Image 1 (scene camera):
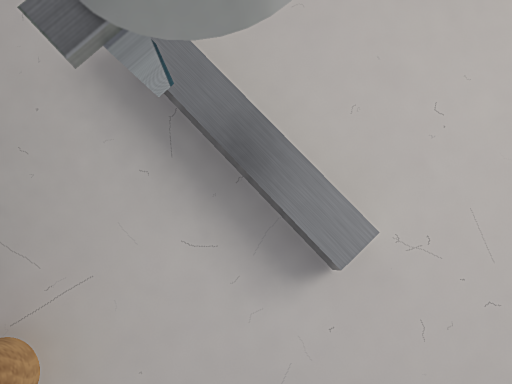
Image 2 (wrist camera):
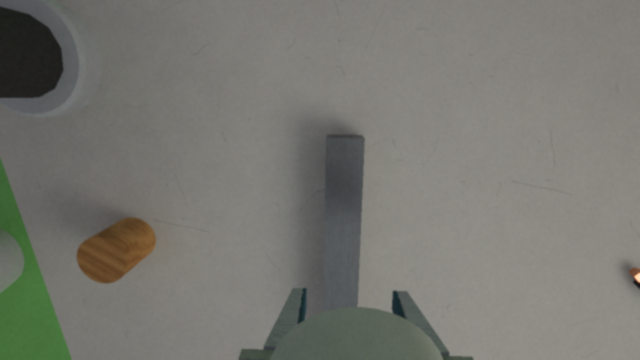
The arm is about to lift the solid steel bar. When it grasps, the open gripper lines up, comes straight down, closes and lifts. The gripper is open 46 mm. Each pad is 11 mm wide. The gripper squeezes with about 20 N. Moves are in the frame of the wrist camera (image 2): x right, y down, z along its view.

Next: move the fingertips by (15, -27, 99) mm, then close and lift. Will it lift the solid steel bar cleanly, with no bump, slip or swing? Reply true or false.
false

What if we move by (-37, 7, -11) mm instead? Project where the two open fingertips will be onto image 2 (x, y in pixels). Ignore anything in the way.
(233, 318) and (323, 321)

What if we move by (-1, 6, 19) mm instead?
(306, 295) and (383, 297)
